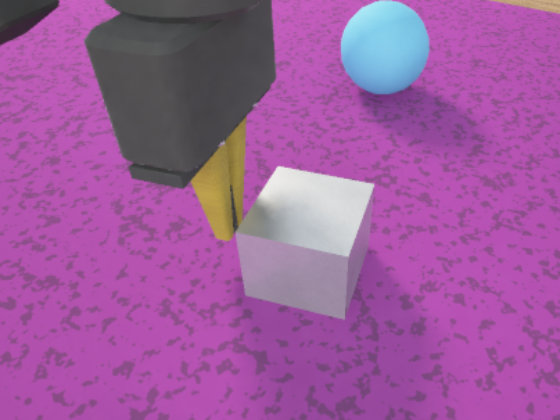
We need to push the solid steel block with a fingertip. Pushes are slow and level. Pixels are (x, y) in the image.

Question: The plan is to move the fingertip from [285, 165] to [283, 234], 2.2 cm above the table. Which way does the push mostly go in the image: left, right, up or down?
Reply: down

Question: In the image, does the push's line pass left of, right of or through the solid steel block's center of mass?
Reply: Left of it

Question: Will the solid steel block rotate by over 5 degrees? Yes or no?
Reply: Yes
